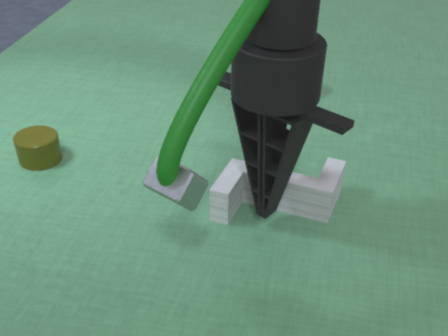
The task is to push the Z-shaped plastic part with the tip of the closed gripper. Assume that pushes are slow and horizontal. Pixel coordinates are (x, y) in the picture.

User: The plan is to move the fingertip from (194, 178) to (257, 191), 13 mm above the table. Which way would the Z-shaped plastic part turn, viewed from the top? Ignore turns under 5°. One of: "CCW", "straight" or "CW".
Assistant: straight
